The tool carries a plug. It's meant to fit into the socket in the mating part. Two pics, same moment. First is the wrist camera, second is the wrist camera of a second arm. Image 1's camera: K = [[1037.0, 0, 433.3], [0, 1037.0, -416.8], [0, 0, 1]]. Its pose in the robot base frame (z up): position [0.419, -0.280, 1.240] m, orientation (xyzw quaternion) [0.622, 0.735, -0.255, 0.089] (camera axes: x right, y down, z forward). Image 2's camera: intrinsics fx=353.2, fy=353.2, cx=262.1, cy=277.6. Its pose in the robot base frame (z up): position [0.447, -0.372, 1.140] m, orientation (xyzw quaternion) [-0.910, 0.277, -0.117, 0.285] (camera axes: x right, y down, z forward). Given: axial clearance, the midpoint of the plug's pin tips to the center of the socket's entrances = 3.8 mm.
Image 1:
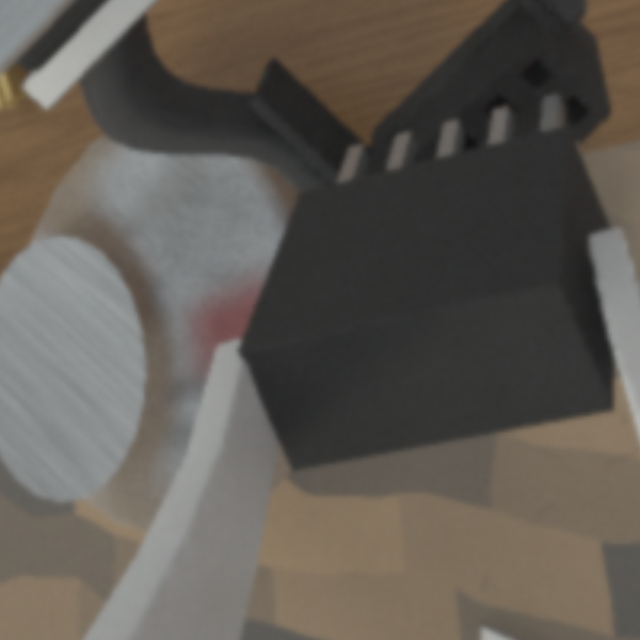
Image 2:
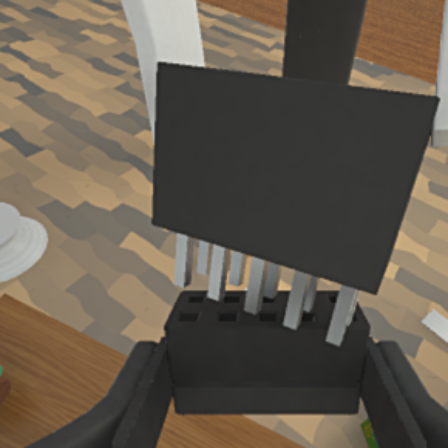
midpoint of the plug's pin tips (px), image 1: (464, 151)
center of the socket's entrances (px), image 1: (483, 164)
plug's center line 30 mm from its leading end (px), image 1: (431, 320)
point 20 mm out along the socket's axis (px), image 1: (482, 254)
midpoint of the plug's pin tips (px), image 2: (261, 302)
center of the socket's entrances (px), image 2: (266, 306)
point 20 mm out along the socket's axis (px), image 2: (267, 215)
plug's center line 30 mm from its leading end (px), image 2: (289, 142)
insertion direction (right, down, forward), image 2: [0.00, 0.91, 0.41]
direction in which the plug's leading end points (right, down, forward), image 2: [-0.16, 0.90, 0.40]
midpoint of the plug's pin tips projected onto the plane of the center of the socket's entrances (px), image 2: (261, 318)
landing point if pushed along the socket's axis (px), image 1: (465, 136)
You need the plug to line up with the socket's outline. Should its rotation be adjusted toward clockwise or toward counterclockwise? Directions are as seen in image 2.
It should be adjusted toward counterclockwise.
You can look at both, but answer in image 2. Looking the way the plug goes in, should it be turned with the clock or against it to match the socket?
Against it
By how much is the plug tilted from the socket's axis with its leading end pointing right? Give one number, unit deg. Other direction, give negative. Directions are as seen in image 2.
-9.0
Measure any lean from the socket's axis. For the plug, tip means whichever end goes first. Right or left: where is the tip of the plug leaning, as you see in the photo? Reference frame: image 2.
left
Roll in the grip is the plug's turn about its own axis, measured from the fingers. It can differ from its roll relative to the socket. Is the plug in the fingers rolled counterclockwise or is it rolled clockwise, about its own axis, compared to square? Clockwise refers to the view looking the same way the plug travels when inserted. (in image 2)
counterclockwise
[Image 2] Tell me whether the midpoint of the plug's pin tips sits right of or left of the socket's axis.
left
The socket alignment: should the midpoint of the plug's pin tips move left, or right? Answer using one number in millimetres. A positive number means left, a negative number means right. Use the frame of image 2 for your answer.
-1.1
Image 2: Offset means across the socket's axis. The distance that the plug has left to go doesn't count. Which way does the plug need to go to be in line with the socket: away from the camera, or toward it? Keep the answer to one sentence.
It needs to go away from the camera.
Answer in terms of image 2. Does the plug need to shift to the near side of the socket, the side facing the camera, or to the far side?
far
